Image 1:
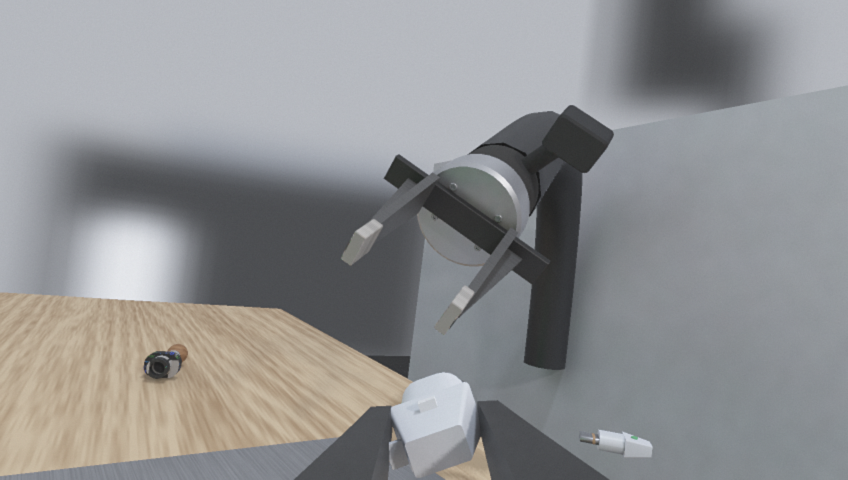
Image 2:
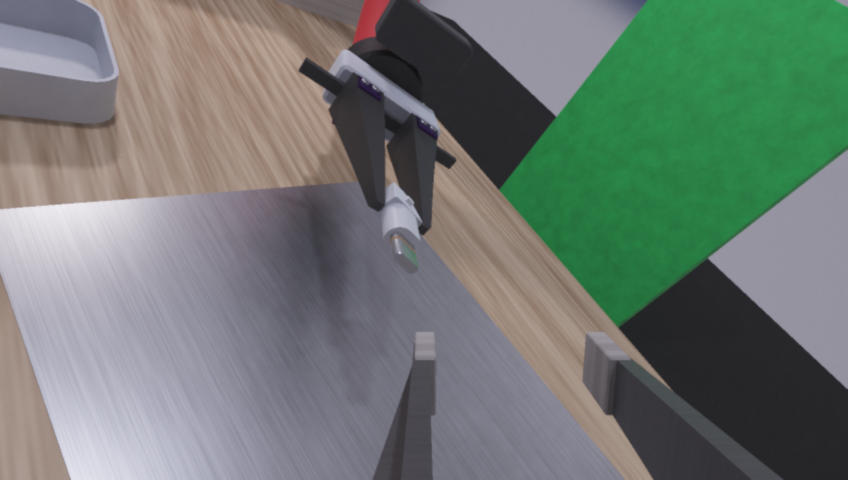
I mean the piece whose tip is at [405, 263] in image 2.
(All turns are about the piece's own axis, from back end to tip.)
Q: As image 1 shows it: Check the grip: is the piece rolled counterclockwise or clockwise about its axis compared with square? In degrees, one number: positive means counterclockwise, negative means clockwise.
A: +16.3

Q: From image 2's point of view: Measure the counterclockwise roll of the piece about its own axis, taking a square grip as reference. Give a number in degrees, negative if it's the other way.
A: -16.3

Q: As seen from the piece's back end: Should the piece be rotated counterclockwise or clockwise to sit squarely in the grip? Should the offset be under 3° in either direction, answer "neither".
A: clockwise

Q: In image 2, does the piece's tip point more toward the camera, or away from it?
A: toward
